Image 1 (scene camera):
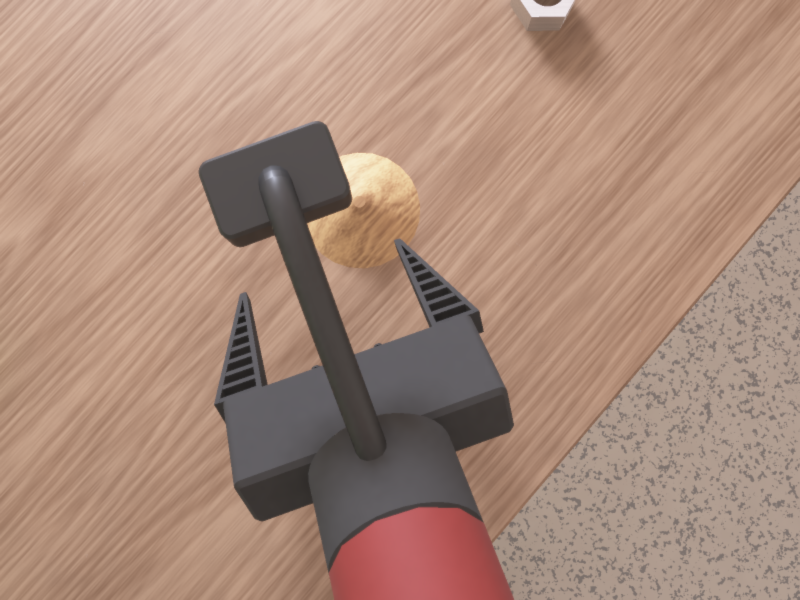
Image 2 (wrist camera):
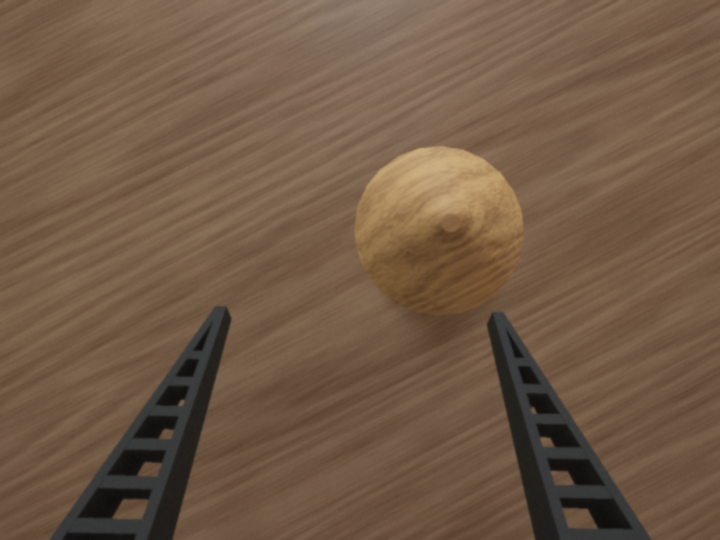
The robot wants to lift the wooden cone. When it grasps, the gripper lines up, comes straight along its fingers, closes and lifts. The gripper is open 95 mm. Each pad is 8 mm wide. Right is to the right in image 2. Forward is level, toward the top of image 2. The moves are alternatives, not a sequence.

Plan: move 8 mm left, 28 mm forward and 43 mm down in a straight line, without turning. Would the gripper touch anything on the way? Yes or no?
Yes

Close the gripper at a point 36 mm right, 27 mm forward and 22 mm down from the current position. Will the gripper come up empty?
Yes.

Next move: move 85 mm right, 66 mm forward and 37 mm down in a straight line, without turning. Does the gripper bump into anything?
Yes

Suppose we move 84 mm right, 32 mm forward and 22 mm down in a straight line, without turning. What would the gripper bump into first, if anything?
The wooden cone
